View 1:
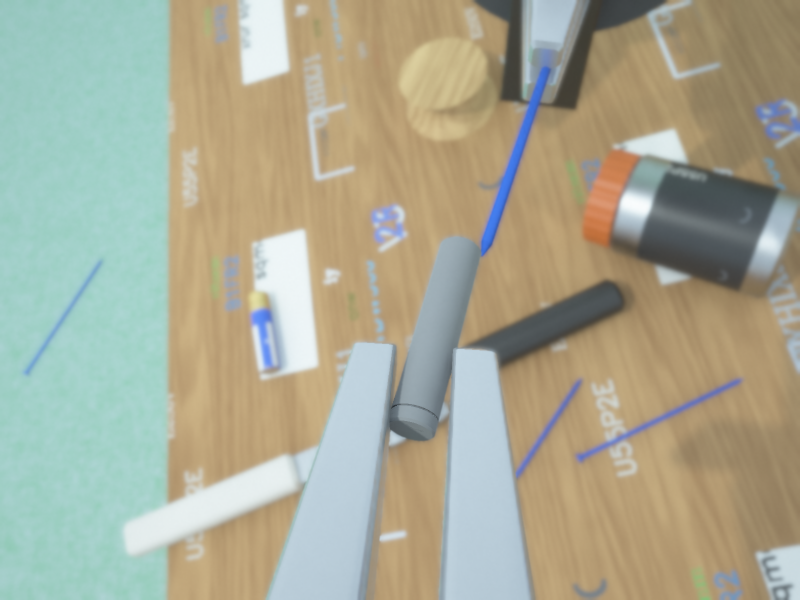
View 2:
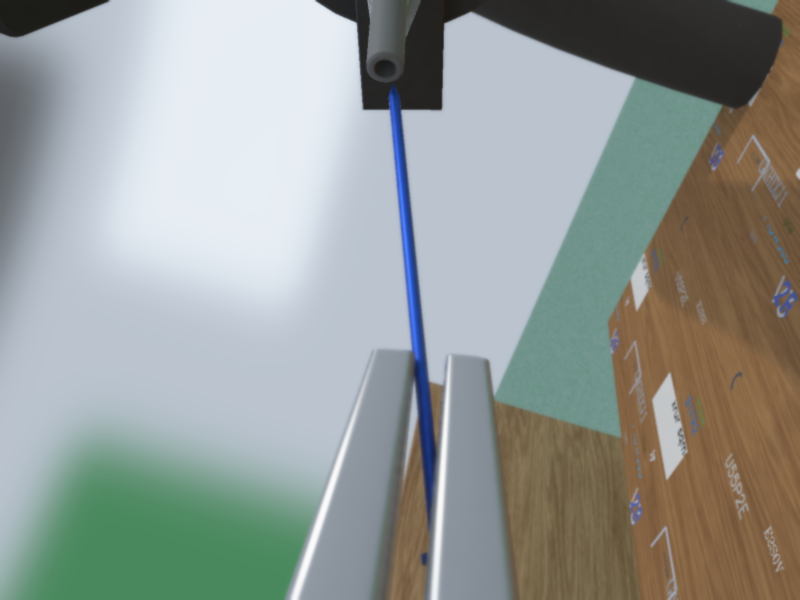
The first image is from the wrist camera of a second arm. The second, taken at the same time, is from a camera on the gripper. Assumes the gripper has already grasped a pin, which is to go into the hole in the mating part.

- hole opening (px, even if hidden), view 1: (461, 248)
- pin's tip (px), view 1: (482, 256)
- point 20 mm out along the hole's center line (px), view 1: (487, 153)
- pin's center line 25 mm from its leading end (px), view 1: (517, 153)
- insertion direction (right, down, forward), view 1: [-0.26, 0.81, -0.53]
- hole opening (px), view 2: (385, 68)
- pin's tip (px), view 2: (393, 84)
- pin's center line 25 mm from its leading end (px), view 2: (404, 204)
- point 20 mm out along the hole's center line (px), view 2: (379, 158)
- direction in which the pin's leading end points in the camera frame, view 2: [-0.08, -0.87, 0.49]
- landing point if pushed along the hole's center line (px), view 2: (393, 84)
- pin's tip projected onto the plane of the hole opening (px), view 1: (481, 257)
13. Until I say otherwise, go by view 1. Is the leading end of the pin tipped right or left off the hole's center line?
left
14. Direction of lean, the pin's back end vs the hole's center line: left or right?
right
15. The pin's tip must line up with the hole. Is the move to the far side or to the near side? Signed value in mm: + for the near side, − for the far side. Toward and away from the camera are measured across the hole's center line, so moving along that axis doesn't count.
0.9
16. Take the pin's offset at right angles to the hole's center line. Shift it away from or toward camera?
Toward
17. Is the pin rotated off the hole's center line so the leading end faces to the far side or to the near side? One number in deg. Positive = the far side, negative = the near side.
-6
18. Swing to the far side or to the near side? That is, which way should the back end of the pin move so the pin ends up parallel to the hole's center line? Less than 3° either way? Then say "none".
near side
